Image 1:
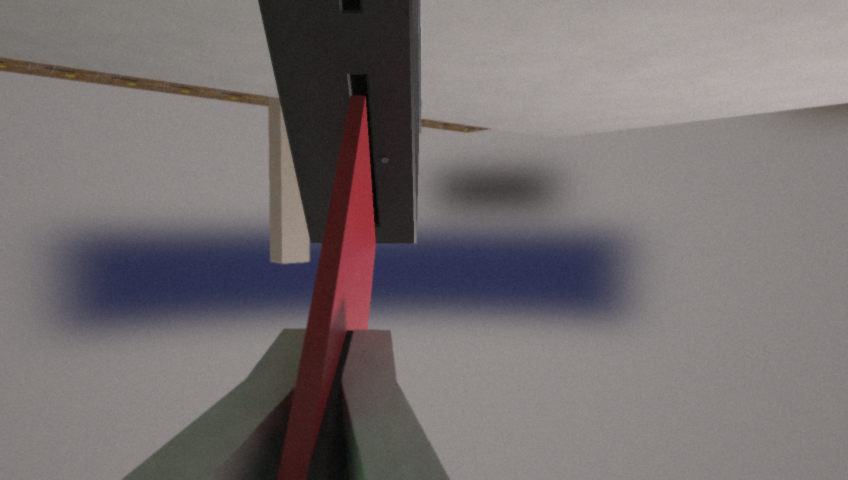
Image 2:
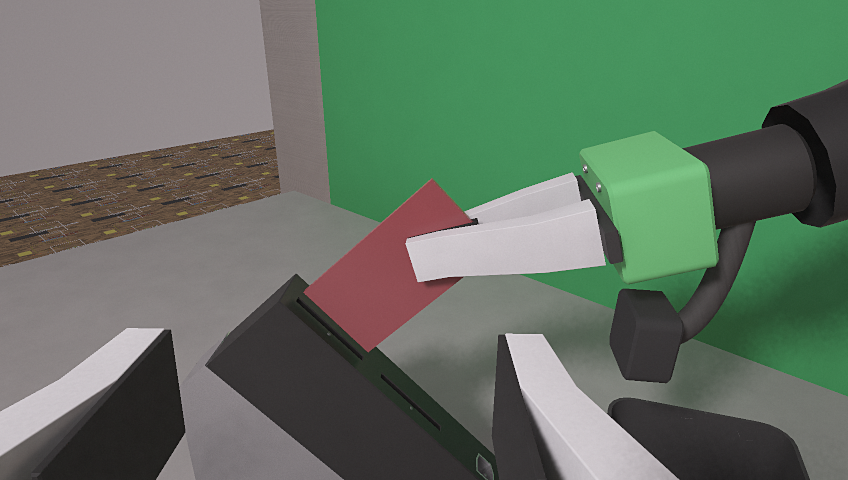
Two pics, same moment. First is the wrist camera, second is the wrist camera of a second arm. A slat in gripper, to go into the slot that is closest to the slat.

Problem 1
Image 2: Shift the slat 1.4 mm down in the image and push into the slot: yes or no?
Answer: Yes. It's already straight, so go ahead.
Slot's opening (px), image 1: (365,159)
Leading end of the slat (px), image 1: (364,178)
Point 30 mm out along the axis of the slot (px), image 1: (355,234)
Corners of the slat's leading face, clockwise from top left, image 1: (350,95), (365,95), (375,243), (363,243)
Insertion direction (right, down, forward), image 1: [0.01, -0.72, 0.70]
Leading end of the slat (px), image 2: (336,321)
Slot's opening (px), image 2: (330,329)
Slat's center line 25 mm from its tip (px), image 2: (366,296)
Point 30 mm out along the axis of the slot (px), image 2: (366,299)
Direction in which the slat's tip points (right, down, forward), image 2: [-0.73, 0.61, 0.31]
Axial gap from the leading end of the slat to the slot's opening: 6.6 mm
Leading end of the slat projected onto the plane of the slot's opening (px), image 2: (329,327)
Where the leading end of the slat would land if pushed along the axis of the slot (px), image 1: (366,163)
